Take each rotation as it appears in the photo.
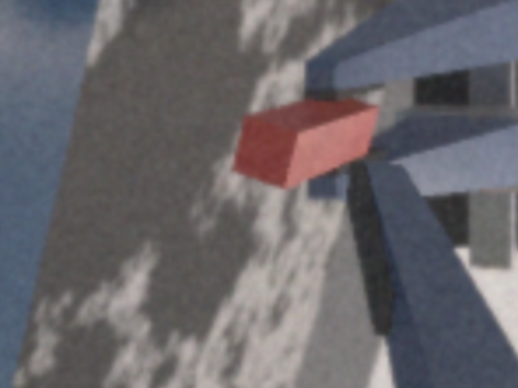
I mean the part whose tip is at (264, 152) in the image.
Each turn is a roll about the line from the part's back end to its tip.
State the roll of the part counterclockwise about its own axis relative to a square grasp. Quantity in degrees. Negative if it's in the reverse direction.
-16
